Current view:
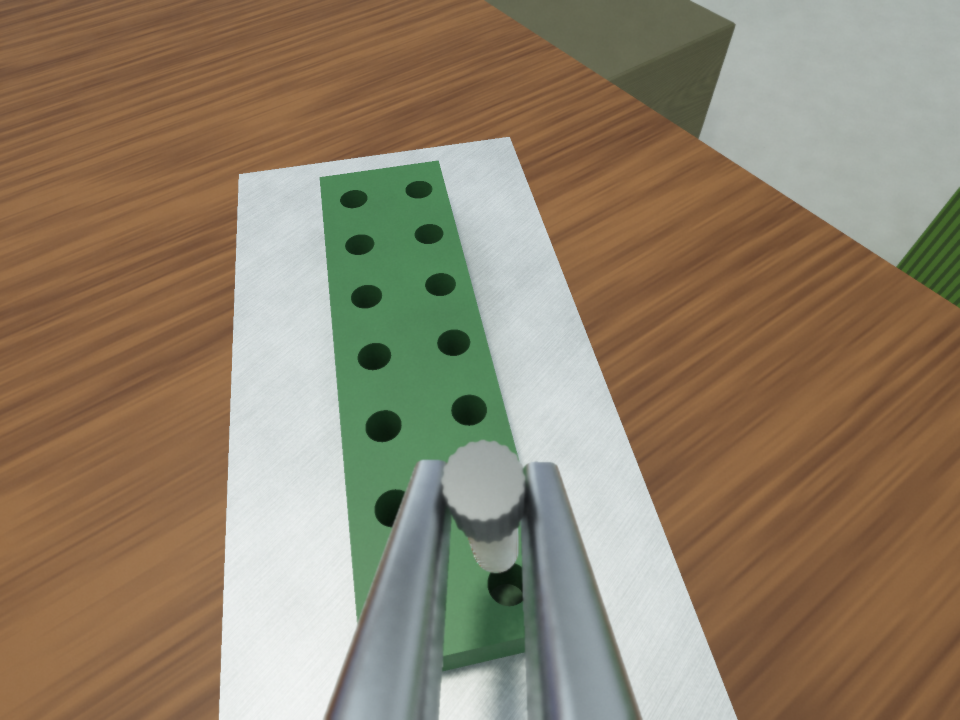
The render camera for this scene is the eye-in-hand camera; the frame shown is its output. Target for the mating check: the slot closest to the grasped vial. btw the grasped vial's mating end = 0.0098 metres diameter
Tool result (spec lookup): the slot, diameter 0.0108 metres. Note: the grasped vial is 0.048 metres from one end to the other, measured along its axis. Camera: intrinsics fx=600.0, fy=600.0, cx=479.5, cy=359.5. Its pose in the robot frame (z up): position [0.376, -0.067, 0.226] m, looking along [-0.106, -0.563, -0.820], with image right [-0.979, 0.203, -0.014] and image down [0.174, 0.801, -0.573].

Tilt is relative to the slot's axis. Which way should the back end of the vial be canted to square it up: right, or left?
It should be canted right.
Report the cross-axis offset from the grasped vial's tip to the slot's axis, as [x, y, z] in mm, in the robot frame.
[-3.3, 0.9, 0.0]
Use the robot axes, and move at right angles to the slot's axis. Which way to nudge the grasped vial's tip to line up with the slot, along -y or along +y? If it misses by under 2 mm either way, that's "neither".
neither
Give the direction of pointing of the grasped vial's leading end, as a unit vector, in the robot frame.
[-0.07, -0.08, -0.99]
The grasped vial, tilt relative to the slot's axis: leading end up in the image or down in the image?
up
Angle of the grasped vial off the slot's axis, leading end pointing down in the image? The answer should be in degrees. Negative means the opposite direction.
-5.4
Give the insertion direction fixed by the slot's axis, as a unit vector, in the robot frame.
[0.00, 0.00, -1.00]
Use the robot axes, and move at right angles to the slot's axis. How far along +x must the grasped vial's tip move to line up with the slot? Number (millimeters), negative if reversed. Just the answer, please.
-3.3
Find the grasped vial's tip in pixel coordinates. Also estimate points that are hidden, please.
(495, 550)
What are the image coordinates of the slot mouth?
(508, 583)
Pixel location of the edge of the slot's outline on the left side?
(487, 583)
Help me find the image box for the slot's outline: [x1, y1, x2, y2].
[487, 562, 529, 606]
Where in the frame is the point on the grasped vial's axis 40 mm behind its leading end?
(486, 495)
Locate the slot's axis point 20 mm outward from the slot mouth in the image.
(511, 559)
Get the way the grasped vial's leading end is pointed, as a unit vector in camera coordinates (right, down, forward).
[0.06, 0.49, 0.87]
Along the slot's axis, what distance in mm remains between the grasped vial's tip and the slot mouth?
Can't tell exactly when looking along the axis: probably 24 to 41 mm. A look from the side would settle it.
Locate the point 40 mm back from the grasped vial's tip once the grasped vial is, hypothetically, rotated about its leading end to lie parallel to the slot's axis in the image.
(498, 472)
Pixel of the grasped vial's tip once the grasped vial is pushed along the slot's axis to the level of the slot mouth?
(495, 582)
